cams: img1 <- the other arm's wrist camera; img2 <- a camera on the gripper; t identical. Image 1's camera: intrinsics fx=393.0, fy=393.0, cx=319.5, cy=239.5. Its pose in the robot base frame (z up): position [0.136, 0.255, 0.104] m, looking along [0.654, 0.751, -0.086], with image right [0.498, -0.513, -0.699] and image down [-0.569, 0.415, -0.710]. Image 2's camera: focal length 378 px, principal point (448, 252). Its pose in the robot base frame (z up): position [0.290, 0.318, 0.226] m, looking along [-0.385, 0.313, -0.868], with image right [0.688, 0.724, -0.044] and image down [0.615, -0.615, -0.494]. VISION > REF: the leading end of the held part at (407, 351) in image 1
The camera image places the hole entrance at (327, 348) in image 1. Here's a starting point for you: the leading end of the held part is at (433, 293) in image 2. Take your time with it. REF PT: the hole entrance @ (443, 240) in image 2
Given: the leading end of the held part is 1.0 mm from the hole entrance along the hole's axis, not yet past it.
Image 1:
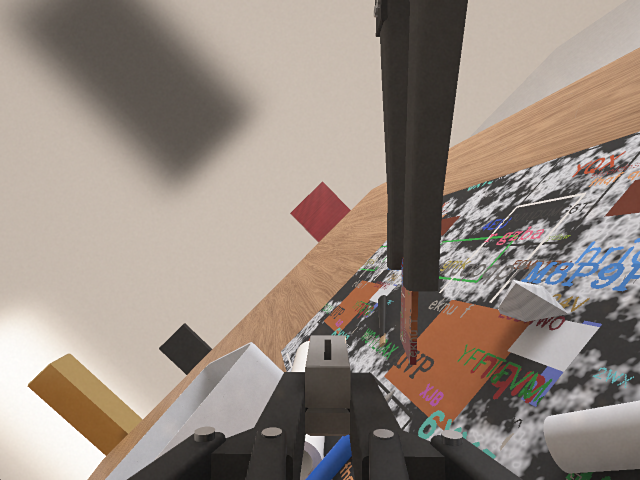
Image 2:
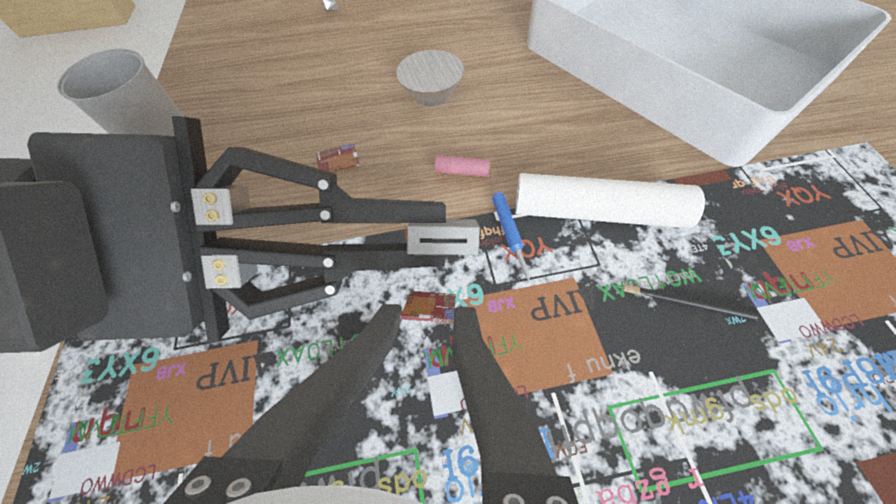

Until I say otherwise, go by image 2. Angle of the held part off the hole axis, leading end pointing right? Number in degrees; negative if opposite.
+4.3
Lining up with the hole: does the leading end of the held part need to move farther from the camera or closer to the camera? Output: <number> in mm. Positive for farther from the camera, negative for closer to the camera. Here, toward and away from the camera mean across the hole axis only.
-28.5
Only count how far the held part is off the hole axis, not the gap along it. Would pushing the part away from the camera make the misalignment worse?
Yes
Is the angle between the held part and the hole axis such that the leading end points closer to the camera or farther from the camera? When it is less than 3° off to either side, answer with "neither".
neither
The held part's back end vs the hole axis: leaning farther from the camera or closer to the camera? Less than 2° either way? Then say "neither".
neither
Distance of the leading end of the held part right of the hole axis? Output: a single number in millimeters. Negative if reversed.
-5.5
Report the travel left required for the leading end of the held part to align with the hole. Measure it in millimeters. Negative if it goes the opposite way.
-5.5
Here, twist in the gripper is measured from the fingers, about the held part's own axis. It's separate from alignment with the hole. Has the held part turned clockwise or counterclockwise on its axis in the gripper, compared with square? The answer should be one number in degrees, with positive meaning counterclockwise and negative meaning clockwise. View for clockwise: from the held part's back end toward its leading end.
-2.7
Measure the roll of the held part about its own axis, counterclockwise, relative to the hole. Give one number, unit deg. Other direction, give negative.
-2.7
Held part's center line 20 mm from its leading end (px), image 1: (408, 296)
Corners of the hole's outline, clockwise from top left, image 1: (324, 339), (331, 339), (331, 360), (323, 359)
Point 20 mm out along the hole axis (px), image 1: (328, 295)
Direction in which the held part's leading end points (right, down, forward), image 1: [0.00, 0.99, 0.11]
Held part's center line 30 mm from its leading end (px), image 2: (427, 317)
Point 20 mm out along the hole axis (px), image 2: (444, 250)
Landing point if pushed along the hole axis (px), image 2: (433, 293)
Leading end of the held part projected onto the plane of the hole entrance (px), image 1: (407, 353)
